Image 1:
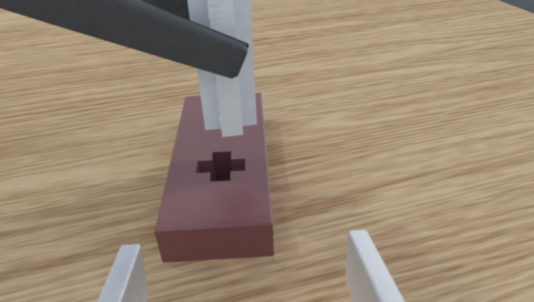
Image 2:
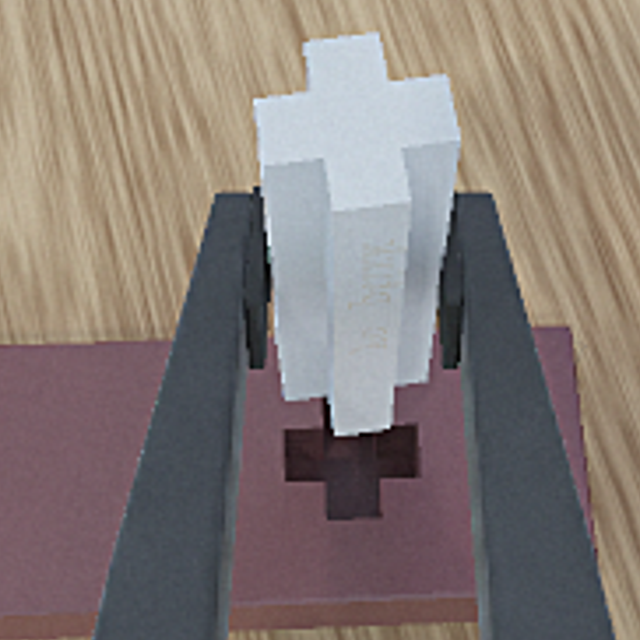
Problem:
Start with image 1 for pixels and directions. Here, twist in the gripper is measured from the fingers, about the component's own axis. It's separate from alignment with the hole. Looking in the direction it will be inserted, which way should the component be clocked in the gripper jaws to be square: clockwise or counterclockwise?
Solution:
Clockwise
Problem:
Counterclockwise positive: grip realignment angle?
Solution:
-9°
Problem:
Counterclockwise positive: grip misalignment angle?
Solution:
+9°
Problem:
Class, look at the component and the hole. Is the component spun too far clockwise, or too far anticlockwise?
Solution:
anticlockwise
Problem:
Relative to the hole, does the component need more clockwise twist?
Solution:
Yes.
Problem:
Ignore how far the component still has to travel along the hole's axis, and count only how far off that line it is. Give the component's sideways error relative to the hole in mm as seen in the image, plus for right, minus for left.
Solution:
+6 mm
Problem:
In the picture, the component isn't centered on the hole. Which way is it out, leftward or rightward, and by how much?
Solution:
Rightward, 6 mm
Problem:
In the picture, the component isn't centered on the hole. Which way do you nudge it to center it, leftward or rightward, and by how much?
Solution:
Leftward, 6 mm
